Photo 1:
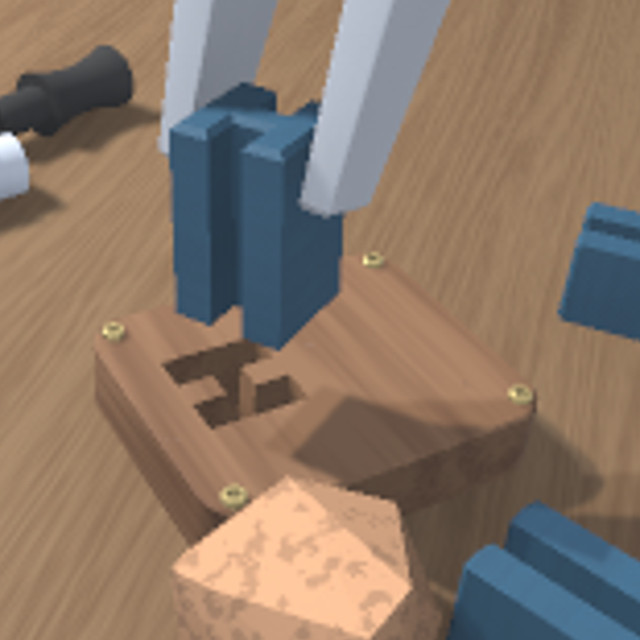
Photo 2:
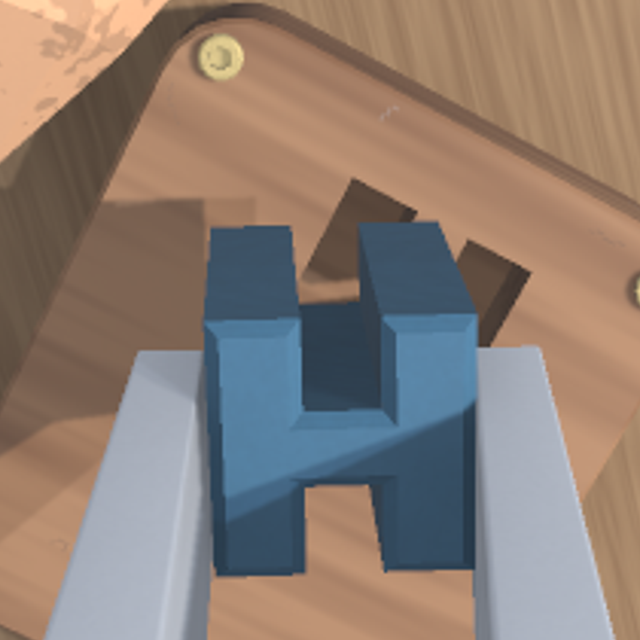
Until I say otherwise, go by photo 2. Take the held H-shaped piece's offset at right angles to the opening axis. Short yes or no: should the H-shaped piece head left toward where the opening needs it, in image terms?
No

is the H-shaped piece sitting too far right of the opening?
no

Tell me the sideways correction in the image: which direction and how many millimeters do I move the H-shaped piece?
Right, 7 mm

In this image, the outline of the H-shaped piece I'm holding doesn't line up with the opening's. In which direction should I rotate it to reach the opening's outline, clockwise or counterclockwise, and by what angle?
Clockwise, 29°.

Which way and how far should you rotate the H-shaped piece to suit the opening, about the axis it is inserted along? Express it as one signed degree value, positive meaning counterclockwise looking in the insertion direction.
-29°

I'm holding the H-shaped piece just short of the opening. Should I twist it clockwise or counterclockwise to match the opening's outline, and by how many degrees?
Clockwise, 29 degrees.

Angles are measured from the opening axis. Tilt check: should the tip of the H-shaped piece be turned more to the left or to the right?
right

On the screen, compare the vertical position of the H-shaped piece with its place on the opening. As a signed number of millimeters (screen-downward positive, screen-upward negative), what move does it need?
+4 mm

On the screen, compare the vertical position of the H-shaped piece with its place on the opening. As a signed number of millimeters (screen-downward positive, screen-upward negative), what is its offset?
-4 mm

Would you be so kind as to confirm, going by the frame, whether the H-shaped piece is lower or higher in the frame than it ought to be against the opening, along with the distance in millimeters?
Higher, 4 mm
